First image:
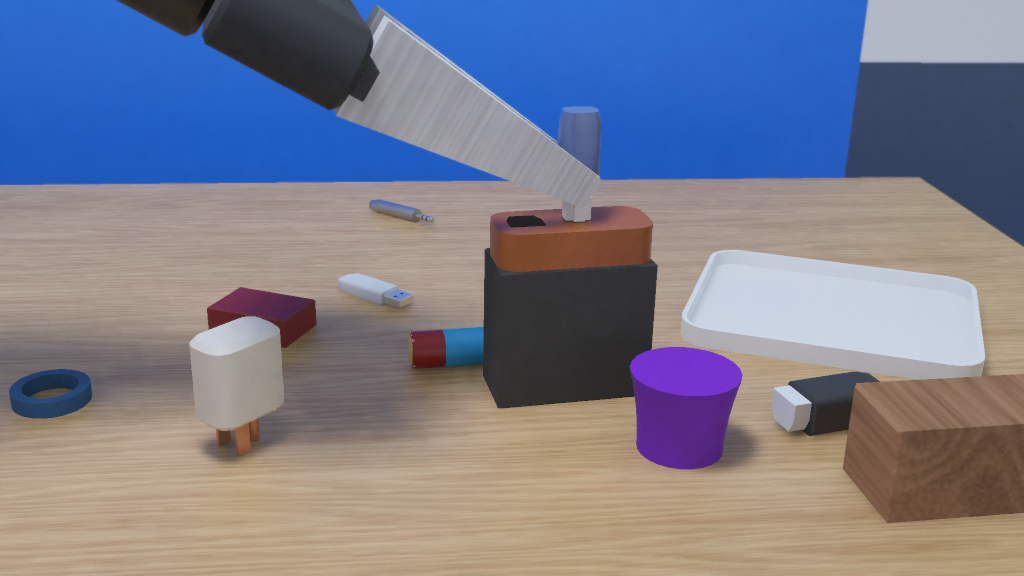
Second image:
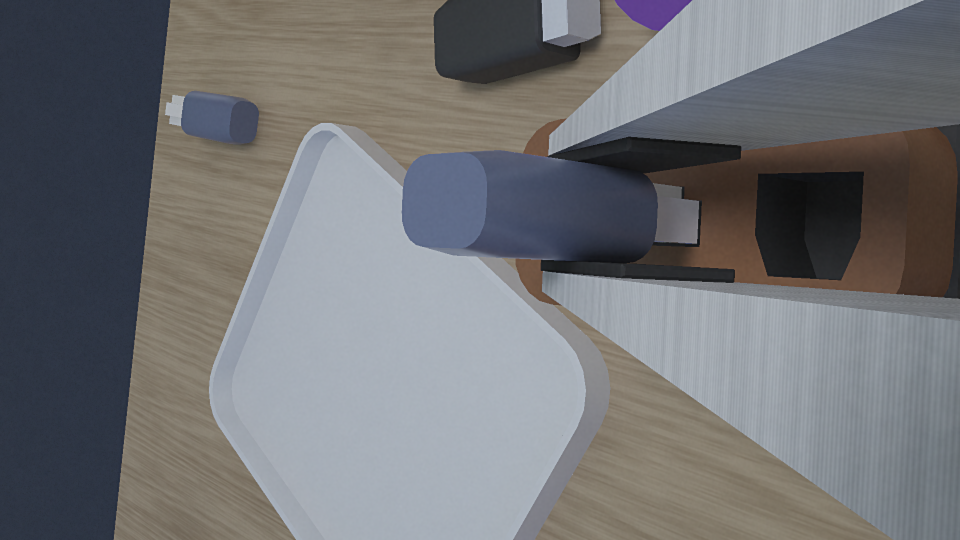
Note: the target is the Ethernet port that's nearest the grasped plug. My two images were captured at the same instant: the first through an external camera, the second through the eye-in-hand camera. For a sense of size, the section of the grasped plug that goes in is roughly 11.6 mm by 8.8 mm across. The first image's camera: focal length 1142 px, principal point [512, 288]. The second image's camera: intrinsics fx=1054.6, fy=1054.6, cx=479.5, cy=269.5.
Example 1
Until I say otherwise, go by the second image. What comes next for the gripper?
It's lined up and straight, so slide it straight in.
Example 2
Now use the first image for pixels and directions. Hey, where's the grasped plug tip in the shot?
[576, 218]
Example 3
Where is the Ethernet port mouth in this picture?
[576, 218]
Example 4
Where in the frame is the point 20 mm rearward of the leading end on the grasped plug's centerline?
[577, 175]
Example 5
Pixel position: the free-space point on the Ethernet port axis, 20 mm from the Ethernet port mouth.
[578, 175]
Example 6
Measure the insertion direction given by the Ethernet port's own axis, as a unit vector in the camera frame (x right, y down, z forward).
[-0.02, 0.93, 0.37]
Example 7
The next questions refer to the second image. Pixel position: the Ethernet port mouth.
[667, 223]
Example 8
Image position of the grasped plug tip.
[667, 221]
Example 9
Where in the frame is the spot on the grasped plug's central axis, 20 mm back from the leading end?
[589, 214]
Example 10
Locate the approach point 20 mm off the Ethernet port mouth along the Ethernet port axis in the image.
[588, 215]
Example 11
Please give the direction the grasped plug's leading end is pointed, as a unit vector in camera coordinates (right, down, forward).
[0.70, 0.02, 0.71]
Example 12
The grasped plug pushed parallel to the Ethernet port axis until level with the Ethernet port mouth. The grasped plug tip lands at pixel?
[668, 222]
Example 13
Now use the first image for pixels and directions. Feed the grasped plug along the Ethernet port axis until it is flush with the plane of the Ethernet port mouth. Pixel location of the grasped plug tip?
[576, 218]
